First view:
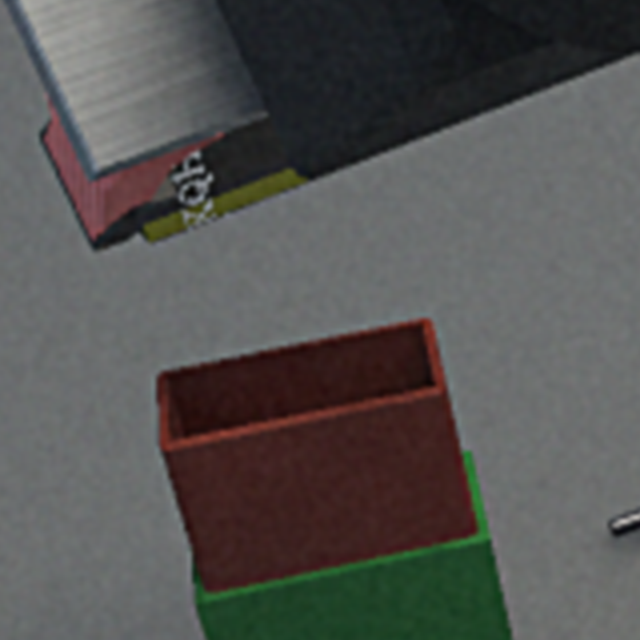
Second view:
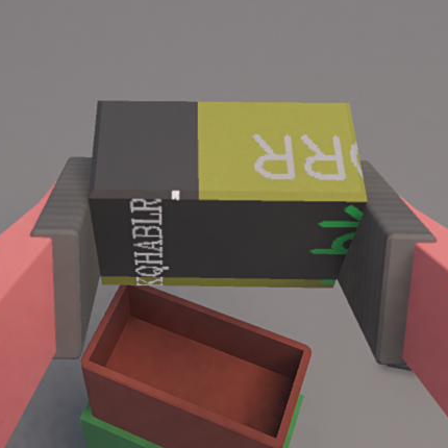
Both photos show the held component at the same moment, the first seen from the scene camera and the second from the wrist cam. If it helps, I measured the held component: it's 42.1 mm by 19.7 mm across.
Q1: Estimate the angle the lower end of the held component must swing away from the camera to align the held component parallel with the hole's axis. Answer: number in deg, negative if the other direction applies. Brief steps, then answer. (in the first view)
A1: If it were straight, the held component would be seen about 63° from end-on
It's seen about 60° from end-on
Its tail end leans 63 - 60 = 3° towards the camera, so its lower end points away from the camera
Answer: -3
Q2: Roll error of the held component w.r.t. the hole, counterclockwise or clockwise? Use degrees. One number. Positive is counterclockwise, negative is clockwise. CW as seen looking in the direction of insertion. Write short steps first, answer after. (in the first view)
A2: Across its lower end, its midline runs from (130, 219) to (359, 131)
Matched to the hole, that would run from (119, 196) to (372, 152)
So it's rolled about 22° counterclockwise
Answer: 22
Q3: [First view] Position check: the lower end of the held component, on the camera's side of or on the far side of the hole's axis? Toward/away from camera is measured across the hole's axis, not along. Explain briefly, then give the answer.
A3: The first view: lower end at (247, 174), hole at (299, 380)
The second view: lower end at (215, 242), hole at (196, 355)
Let g be the gap along the axis, d the offset away from the first view's camera, and s the offset to the right in the first view
s ≈ 0.4 mm
In the first view it looks 33.7 mm out along the axis: 0.85 g + 0.52 d = 33.7
In the second view it looks 21.2 mm out along the axis: 0.42 g + 0.88 d - 0.22 s = 21.2
Solving: g = 35.1 mm, d = 7.4 mm
Answer: Far side
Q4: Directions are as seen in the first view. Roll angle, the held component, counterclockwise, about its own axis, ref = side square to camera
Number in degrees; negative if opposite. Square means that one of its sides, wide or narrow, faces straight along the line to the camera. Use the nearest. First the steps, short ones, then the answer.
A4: Across its lower end, its midline runs from (130, 219) to (359, 131)
Square to the camera, that would run from (120, 200) to (372, 149)
So it's rolled about 19° counterclockwise
Answer: 19
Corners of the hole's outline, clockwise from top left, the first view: (165, 374), (422, 322), (435, 386), (169, 442)
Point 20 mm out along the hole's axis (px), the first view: (272, 277)
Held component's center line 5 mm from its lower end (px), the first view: (240, 147)
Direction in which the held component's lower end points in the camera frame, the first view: [0.04, 0.77, 0.64]
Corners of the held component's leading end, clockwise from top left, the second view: (113, 202), (315, 204), (326, 285), (108, 282)
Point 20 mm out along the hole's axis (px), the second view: (199, 312)
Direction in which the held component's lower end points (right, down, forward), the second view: [0.01, 0.61, 0.79]
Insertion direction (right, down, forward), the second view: [0.01, 0.65, 0.76]
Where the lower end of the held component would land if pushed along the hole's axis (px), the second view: (207, 326)
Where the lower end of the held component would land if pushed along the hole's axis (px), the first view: (295, 357)
